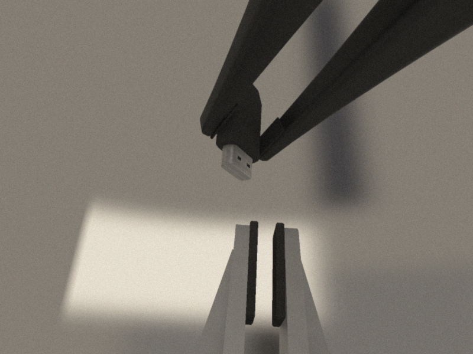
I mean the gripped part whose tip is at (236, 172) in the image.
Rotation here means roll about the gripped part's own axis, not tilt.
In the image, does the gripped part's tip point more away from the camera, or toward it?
toward
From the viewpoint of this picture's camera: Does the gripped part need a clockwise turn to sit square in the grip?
no
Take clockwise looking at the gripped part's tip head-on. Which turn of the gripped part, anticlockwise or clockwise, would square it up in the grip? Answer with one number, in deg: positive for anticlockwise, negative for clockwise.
21.6
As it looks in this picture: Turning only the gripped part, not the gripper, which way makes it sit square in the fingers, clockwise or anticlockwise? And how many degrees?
21.6 deg anticlockwise
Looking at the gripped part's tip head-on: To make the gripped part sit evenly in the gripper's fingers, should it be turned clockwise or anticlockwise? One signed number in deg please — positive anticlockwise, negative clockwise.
21.6
